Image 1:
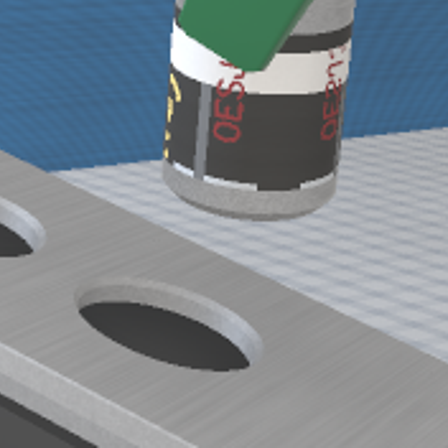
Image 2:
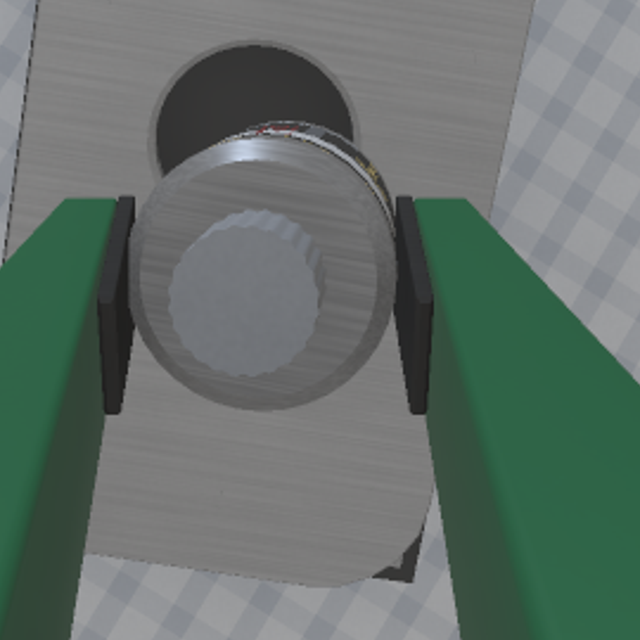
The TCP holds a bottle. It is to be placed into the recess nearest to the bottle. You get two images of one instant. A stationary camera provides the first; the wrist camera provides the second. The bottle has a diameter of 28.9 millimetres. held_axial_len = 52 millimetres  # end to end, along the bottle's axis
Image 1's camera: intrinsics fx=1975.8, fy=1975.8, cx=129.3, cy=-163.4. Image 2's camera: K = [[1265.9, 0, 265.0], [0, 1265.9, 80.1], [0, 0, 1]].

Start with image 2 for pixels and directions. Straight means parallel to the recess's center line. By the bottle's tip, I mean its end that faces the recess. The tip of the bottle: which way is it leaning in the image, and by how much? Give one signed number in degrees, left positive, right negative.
-6°
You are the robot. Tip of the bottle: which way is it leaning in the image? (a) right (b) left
a
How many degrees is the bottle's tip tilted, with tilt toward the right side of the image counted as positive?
6°
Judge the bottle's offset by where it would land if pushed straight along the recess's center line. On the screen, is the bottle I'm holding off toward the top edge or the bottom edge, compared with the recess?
bottom
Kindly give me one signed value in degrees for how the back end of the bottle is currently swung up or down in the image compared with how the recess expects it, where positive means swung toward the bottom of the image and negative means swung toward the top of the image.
-10°
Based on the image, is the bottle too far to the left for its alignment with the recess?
No
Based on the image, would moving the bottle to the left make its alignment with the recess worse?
No
